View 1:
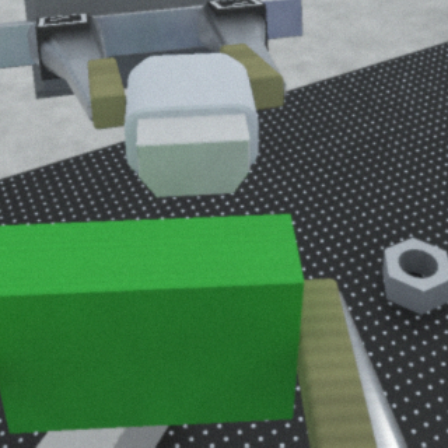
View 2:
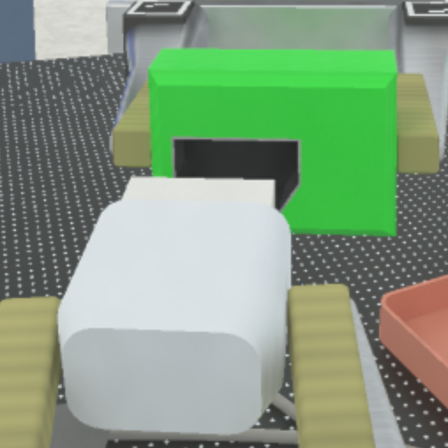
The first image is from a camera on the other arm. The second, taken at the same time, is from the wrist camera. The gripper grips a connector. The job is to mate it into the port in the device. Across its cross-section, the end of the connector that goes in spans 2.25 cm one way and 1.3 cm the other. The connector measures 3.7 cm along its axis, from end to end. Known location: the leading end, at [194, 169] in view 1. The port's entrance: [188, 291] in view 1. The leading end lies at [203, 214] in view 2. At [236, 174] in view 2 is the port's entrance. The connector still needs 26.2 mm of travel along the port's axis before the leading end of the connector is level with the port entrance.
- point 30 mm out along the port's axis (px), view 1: [184, 176]
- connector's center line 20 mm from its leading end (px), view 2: [184, 293]
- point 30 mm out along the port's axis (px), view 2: [213, 255]
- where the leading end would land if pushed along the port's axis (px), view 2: [225, 149]
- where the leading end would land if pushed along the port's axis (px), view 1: [199, 271]
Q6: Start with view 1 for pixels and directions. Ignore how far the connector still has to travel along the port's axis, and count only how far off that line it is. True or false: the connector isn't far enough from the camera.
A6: True
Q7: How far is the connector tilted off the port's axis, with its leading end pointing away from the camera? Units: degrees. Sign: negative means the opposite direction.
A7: -5
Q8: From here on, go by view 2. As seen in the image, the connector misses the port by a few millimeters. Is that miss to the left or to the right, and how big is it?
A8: To the left, 3.3 mm
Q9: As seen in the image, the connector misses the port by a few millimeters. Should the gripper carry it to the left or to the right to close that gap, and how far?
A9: To the right, 3.3 mm
